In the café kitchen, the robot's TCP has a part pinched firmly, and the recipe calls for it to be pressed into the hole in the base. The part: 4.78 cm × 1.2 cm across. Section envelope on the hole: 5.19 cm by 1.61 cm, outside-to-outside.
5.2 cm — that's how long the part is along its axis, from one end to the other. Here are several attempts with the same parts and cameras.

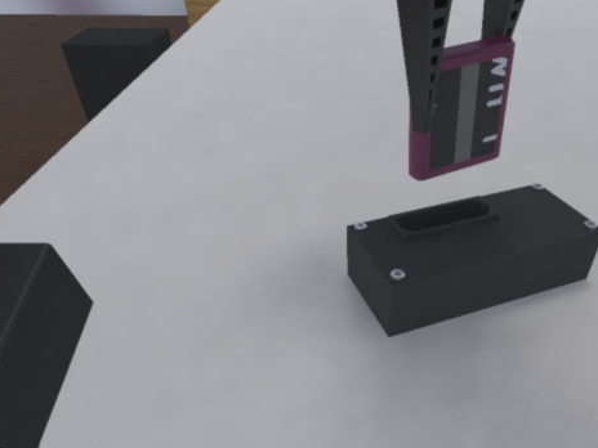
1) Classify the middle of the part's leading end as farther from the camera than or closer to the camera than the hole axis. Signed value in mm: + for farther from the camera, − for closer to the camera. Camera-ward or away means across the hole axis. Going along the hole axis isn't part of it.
-2.3
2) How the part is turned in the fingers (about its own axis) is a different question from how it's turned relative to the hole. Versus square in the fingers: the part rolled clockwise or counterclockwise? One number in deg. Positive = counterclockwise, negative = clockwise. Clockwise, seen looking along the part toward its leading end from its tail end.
-23
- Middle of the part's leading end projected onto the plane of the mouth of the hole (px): (447, 217)
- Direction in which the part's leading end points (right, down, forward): [0.06, 0.73, 0.68]

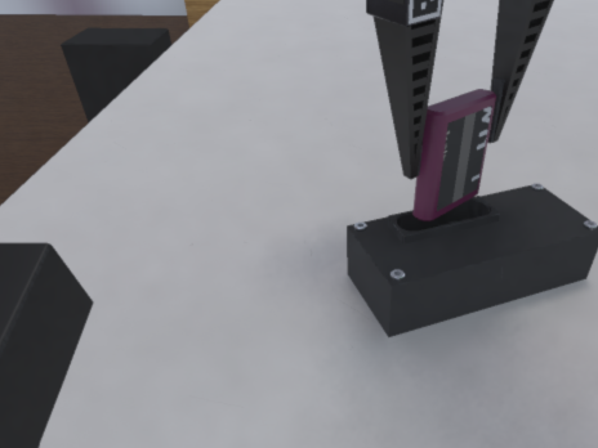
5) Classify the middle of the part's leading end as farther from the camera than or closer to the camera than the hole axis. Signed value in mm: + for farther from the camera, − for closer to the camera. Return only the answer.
2.4
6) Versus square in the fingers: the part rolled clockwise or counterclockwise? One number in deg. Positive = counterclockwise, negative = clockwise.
8
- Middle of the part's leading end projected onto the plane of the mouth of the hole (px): (445, 212)
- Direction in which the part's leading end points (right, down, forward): [-0.02, 0.78, 0.62]
